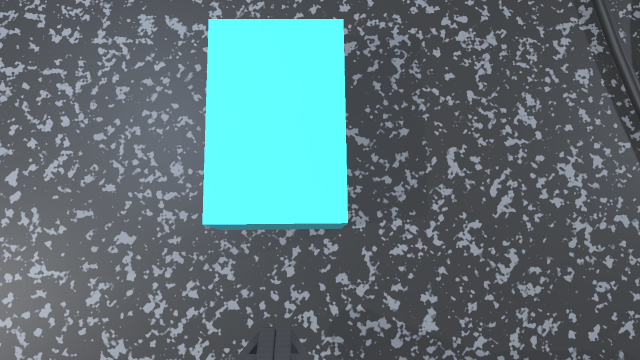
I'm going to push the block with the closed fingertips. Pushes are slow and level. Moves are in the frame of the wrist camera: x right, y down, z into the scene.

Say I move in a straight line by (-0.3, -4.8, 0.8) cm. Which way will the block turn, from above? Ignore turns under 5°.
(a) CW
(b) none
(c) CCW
b
